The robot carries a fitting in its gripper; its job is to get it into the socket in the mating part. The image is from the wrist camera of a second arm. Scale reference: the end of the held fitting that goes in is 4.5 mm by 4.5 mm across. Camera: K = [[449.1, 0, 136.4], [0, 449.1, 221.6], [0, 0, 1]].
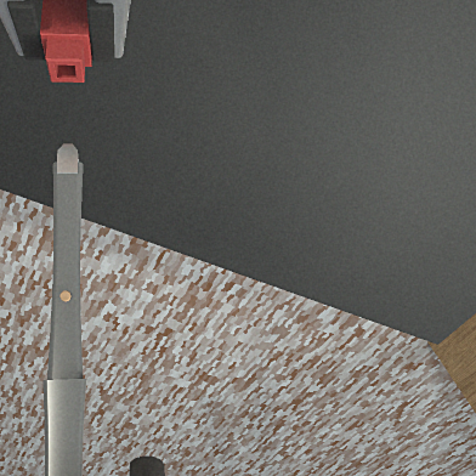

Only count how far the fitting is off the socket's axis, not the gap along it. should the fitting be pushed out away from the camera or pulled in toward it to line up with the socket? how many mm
pulled in toward the camera, 1.7 mm
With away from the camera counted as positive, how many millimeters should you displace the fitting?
-1.7 mm
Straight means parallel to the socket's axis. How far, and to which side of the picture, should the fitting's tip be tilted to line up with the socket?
2° to the right
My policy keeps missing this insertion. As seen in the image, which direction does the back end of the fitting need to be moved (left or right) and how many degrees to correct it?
Left, 2 degrees
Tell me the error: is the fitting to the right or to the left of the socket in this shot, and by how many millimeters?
To the right, 1.7 millimeters
